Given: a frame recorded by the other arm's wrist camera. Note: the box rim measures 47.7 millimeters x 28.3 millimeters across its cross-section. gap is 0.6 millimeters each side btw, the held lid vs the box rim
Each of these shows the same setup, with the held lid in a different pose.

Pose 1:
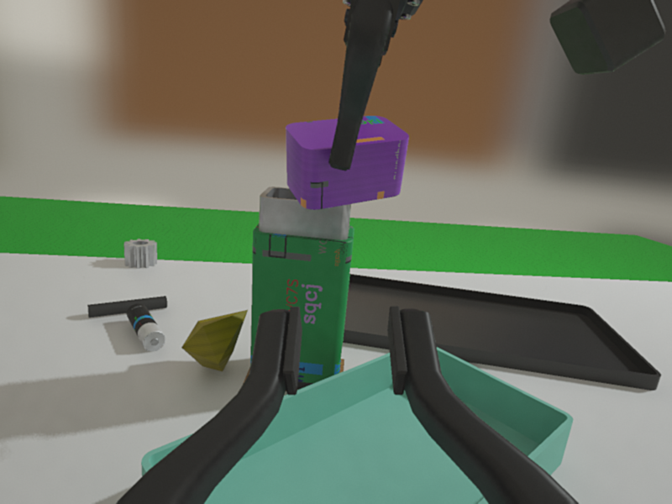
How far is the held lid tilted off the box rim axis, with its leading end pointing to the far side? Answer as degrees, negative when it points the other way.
16

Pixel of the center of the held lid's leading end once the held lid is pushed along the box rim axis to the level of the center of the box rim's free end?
(341, 203)

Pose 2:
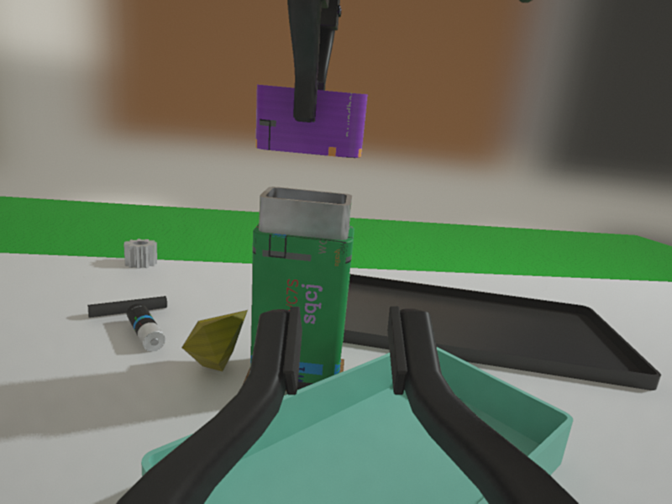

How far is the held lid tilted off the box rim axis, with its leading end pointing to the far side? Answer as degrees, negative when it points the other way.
0

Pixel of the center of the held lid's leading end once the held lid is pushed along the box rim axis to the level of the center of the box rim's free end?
(307, 195)

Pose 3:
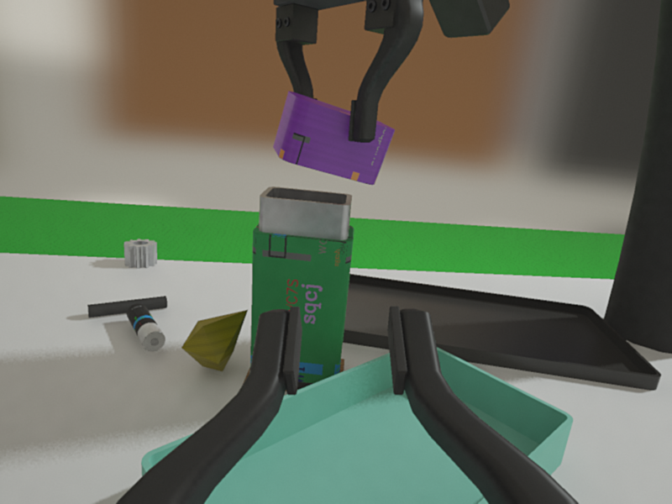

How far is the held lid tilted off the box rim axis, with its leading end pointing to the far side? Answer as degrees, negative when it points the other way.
2

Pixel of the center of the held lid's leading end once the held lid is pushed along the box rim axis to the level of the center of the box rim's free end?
(321, 196)

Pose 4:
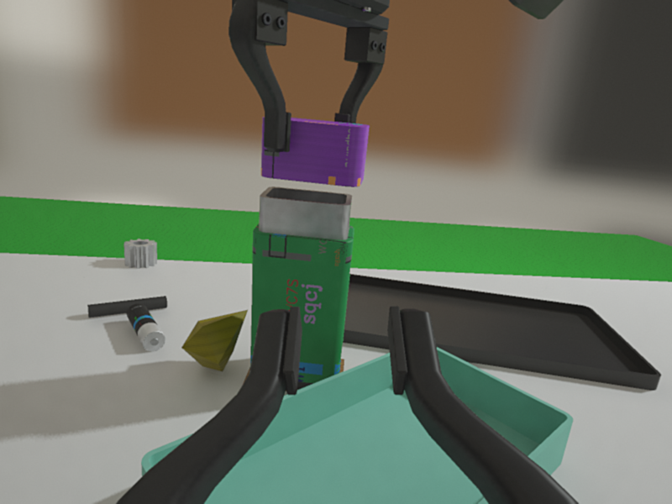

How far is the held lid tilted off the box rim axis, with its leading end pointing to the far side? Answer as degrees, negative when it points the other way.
-1

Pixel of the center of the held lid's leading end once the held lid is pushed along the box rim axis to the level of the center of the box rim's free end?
(312, 193)
